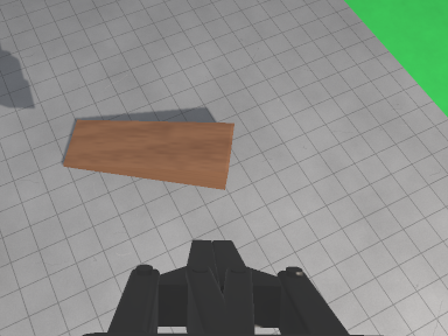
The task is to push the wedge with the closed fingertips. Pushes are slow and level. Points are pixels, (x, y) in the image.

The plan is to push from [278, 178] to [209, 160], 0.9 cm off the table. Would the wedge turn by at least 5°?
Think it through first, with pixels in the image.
In the image, it goes mostly left.
The center of mass is at [169, 151].
The push's line passes through the center of mass.
Pushing left, through the center of mass, slides it with almost no turn.
Answer: No.
